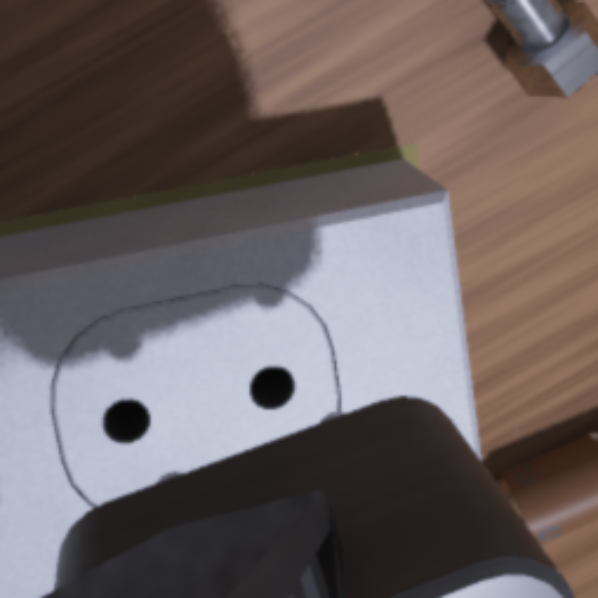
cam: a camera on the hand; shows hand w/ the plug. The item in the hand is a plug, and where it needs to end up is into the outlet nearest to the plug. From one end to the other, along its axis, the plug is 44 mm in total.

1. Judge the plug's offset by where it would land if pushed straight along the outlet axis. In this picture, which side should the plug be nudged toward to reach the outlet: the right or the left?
It should be nudged toward the left.

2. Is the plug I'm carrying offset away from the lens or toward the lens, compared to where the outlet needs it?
It's offset toward the lens.

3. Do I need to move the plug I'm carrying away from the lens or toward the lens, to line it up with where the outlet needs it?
I need to move it away from the lens.

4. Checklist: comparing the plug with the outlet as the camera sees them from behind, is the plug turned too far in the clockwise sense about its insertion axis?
No
